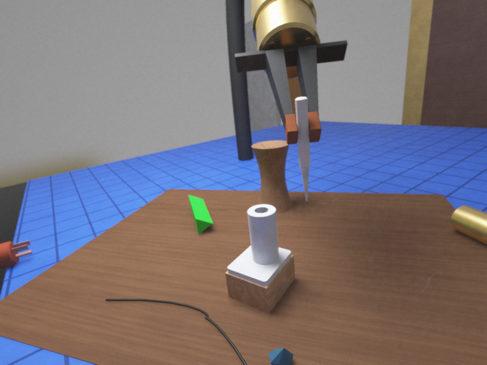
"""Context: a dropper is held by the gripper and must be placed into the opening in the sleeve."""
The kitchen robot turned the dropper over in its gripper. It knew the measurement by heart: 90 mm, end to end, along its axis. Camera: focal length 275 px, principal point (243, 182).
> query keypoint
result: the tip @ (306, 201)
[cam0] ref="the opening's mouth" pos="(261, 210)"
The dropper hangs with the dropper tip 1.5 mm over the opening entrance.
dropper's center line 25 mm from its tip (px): (305, 175)
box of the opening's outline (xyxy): [254, 207, 268, 213]
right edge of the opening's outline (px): (268, 209)
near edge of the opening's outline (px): (261, 213)
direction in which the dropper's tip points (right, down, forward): [0.14, 0.90, 0.40]
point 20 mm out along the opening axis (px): (259, 188)
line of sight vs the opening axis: 65°
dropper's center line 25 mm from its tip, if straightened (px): (306, 174)
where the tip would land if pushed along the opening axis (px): (306, 202)
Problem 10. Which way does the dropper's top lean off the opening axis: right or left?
left
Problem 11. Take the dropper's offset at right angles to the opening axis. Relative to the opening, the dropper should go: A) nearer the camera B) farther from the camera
A
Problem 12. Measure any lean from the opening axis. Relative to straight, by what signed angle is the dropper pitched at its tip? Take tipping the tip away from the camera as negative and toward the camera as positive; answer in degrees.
-5°
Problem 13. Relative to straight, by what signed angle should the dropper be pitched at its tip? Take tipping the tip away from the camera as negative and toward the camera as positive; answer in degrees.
+5°
